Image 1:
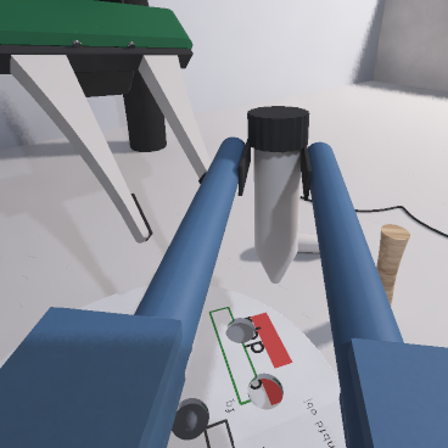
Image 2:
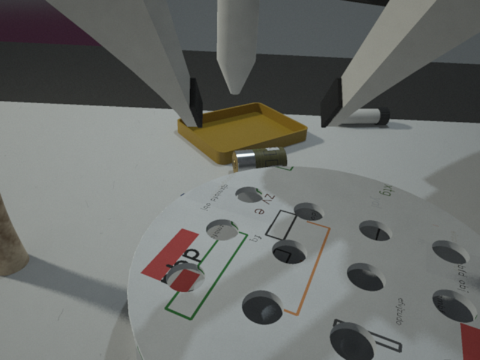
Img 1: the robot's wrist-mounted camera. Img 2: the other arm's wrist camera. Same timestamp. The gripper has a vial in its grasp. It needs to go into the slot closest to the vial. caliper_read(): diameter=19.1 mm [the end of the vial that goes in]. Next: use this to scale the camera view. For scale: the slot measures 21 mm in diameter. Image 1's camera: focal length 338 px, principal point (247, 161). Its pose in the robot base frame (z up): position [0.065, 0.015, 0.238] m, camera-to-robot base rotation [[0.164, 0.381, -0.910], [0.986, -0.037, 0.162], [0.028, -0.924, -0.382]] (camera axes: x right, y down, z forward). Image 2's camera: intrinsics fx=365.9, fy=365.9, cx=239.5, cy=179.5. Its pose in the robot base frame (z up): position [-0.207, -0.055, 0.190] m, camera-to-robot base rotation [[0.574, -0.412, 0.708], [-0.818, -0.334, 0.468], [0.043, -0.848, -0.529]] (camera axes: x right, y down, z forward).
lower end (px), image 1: (275, 280)
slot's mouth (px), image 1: (265, 390)
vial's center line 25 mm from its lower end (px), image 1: (276, 233)
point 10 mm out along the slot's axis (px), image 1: (266, 378)
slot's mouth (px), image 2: (222, 229)
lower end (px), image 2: (234, 92)
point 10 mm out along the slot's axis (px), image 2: (222, 216)
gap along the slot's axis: 87 mm
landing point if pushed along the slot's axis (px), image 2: (230, 224)
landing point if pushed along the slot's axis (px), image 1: (266, 402)
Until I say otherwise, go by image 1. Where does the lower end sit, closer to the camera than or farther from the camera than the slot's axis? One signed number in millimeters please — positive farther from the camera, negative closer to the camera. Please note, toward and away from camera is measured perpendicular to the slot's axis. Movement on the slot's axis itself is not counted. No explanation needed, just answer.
-7
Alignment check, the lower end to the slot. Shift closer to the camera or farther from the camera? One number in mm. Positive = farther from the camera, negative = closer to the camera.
7
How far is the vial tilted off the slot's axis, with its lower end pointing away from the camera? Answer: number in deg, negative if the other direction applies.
-1.9
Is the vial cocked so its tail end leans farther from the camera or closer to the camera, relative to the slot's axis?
farther
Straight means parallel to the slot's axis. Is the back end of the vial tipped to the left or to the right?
left
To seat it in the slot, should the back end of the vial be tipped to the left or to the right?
right
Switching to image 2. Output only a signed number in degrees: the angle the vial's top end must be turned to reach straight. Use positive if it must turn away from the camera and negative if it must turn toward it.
3.4
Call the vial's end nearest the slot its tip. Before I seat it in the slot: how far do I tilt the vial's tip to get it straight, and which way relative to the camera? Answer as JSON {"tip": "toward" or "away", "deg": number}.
{"tip": "toward", "deg": 3.4}
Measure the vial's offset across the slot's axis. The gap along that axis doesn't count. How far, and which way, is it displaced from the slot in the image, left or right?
5 mm right
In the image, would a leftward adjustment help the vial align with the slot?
Yes
